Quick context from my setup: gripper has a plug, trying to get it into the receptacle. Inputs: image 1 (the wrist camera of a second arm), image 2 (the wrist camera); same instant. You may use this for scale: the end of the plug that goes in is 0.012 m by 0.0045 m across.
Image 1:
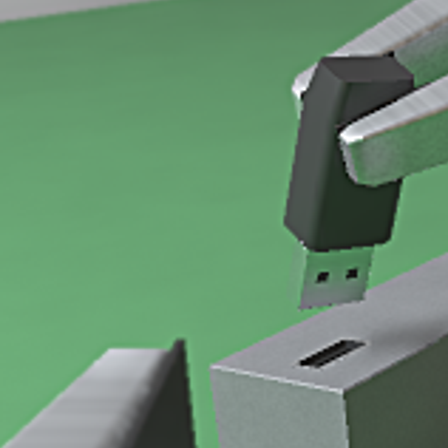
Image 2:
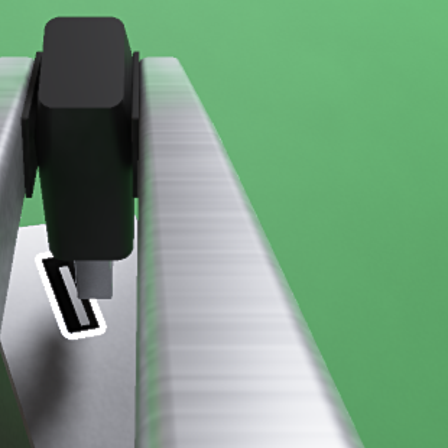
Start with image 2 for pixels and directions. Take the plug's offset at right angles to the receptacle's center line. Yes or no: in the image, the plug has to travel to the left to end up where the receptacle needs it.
Yes
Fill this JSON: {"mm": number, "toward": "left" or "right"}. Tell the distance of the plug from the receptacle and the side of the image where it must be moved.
{"mm": 1.3, "toward": "left"}
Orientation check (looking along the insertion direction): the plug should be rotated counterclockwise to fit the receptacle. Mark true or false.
True
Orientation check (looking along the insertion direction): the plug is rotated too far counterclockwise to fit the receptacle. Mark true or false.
False
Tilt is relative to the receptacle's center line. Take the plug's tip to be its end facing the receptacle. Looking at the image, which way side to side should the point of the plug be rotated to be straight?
Left
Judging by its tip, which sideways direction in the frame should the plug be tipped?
Left
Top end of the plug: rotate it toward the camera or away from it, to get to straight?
Away
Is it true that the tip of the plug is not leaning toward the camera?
Yes
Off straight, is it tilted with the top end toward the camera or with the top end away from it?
Top toward
